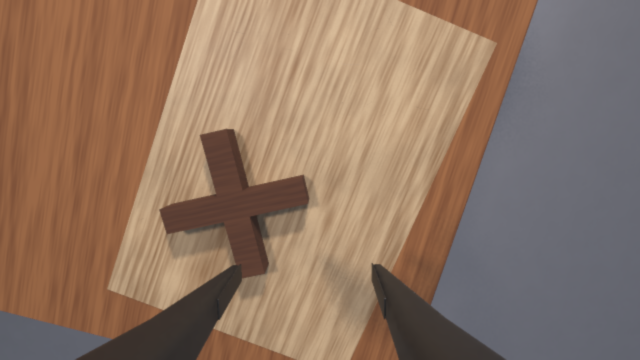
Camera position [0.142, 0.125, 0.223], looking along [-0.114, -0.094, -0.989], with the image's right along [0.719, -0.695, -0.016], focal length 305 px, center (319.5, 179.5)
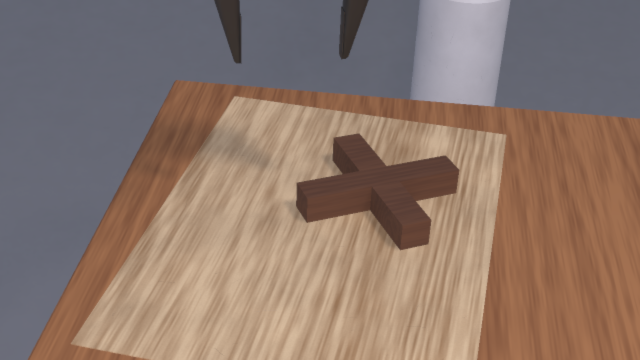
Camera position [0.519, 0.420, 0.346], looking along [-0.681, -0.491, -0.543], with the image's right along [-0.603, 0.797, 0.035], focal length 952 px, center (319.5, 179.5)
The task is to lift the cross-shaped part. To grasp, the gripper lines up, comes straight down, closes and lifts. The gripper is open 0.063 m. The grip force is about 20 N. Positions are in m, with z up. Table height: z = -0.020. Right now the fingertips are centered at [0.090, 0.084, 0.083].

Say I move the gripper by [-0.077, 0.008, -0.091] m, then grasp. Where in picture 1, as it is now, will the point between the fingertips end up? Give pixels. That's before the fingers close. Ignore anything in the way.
[237, 276]

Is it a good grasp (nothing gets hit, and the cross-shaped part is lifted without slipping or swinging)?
No

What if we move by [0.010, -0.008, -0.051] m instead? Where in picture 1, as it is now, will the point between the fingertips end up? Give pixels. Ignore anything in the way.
[330, 234]

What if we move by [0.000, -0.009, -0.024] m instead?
[319, 263]

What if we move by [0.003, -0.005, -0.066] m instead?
[320, 232]

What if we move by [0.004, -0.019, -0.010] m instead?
[337, 283]

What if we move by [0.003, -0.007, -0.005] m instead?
[321, 273]

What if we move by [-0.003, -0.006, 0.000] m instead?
[310, 283]

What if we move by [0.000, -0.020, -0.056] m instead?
[332, 255]

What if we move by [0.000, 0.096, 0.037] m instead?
[97, 124]
